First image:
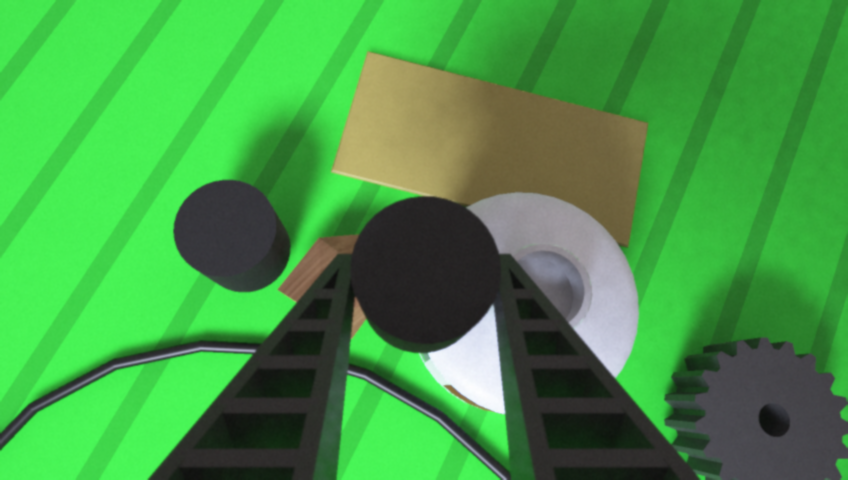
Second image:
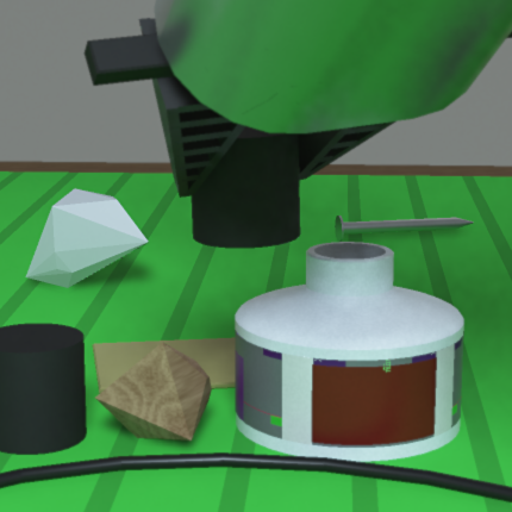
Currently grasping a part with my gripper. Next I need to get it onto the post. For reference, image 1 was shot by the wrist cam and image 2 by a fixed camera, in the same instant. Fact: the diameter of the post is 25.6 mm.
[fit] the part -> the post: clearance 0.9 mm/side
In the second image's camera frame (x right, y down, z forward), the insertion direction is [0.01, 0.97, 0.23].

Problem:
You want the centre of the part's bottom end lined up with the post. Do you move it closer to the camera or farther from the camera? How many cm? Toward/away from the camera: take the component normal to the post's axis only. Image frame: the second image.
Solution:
1.61 cm farther
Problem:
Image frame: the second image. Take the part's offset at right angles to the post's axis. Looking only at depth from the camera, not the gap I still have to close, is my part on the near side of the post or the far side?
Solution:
It's on the near side.
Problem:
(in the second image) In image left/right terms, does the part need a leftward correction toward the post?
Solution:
No
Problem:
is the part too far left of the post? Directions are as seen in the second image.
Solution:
yes
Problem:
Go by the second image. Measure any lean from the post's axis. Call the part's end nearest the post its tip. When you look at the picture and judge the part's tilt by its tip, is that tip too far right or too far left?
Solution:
The tip is too far right.
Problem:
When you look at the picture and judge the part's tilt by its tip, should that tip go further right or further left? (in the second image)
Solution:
The tip should go further left.
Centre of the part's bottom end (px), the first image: (421, 291)
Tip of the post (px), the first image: (545, 289)
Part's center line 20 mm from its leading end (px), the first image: (424, 277)
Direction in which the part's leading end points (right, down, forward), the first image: [-0.04, 0.25, 0.97]
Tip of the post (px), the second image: (349, 250)
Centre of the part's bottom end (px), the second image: (246, 236)
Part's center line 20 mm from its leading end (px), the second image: (244, 166)
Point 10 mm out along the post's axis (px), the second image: (350, 217)
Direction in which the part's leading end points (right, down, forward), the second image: [0.03, 0.97, 0.24]
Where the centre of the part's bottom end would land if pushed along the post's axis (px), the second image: (246, 262)
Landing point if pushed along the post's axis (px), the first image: (419, 296)
